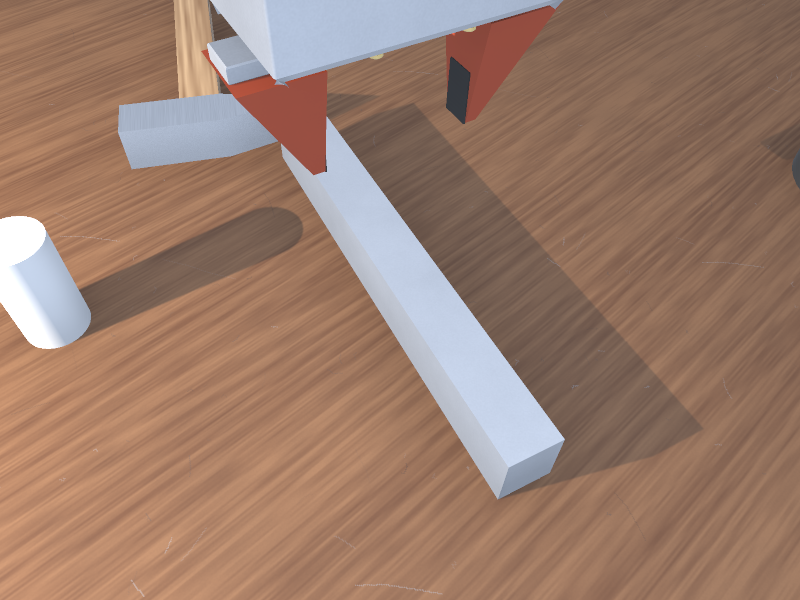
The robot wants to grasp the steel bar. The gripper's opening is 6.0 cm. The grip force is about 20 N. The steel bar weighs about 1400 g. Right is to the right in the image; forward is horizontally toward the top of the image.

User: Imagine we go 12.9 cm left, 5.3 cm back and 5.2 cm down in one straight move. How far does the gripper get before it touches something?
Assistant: All the way
